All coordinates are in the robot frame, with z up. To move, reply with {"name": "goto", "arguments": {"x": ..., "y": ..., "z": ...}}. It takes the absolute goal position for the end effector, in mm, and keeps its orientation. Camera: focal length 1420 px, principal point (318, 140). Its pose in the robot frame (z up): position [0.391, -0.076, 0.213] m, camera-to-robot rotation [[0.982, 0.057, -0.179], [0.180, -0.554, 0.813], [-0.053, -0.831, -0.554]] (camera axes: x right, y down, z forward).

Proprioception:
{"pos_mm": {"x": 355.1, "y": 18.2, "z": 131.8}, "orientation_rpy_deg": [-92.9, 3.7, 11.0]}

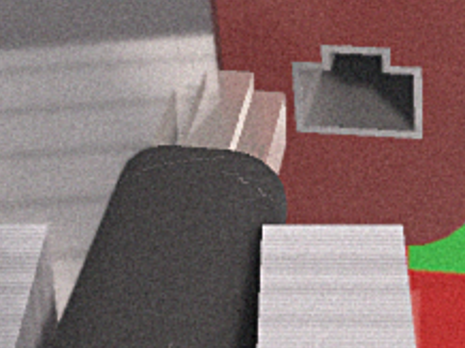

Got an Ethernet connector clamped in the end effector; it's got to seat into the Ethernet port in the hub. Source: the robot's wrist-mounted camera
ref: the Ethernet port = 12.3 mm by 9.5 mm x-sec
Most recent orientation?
[-92.9, 3.7, 11.0]
